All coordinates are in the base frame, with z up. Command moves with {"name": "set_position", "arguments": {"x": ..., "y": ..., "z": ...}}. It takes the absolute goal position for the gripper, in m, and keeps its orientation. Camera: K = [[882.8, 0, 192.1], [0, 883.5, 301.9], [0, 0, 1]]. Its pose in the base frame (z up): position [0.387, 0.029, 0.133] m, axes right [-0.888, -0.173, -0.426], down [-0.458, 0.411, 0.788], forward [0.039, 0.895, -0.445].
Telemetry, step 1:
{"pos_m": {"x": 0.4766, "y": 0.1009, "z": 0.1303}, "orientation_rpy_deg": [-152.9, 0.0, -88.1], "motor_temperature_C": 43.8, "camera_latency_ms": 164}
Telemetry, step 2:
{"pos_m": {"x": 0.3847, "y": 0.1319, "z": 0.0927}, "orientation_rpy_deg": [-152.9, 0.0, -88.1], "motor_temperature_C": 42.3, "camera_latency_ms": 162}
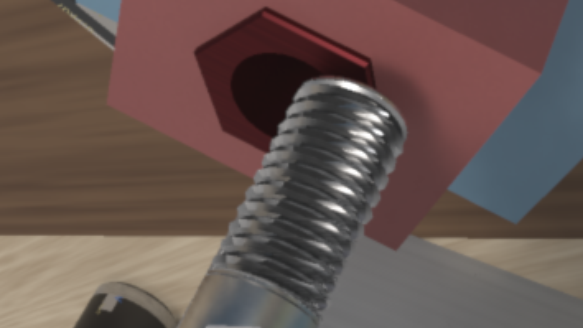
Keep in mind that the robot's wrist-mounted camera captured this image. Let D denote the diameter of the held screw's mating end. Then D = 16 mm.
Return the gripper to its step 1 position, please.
{"name": "set_position", "arguments": {"x": 0.4766, "y": 0.1009, "z": 0.1303}}
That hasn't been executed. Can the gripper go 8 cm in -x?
{"name": "set_position", "arguments": {"x": 0.3047, "y": 0.1319, "z": 0.0927}}
